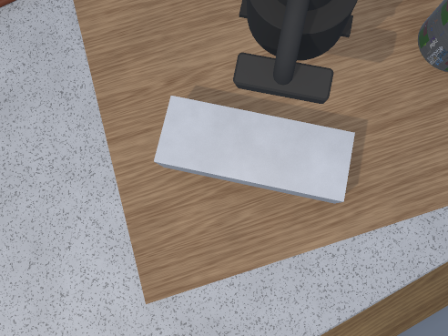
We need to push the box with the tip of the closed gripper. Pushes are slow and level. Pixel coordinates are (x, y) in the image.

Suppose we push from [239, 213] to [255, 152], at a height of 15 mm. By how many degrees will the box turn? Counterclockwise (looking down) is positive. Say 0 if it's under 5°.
0
